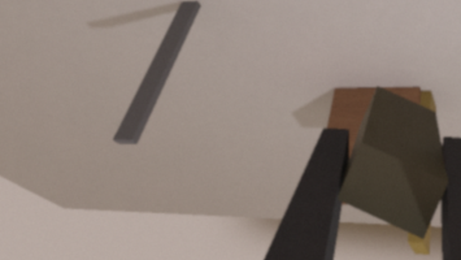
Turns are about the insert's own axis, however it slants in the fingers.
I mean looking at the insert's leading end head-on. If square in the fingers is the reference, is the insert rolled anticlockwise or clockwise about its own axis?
Anticlockwise

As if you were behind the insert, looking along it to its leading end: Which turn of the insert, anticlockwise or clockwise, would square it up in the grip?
Anticlockwise

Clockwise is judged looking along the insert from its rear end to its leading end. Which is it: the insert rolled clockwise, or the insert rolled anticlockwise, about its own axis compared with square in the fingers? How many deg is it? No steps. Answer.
Clockwise, 20 degrees

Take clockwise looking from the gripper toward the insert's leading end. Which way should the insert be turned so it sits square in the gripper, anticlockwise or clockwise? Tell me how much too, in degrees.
Anticlockwise, 20 degrees
